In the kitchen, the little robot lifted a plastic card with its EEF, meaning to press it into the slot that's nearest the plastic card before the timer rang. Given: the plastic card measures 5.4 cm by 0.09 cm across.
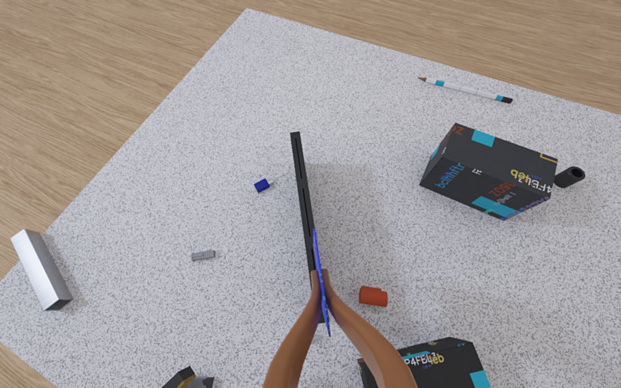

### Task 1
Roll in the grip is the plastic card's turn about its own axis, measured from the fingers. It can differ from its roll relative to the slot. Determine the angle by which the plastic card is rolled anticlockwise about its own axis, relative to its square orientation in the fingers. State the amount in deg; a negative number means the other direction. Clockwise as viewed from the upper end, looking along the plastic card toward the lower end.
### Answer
0

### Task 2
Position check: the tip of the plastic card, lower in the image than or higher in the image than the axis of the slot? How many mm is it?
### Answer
Lower, 2.8 mm

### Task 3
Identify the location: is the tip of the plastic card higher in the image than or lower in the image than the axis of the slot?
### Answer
Lower

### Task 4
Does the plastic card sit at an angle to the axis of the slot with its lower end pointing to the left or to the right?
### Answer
Left

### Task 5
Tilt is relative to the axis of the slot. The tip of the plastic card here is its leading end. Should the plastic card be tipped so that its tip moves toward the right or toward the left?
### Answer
Its tip should move toward the right.

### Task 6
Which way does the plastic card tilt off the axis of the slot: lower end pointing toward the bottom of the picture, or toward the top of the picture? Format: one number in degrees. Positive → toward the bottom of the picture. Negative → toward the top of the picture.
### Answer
-6

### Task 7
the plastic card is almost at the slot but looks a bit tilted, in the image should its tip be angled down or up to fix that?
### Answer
its tip should be angled down.
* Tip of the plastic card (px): (318, 277)
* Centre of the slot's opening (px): (316, 277)
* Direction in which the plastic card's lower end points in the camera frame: [0.01, 0.29, 0.96]
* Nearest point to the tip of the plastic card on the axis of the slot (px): (315, 273)
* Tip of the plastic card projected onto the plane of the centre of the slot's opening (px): (318, 280)
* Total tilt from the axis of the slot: 7 degrees
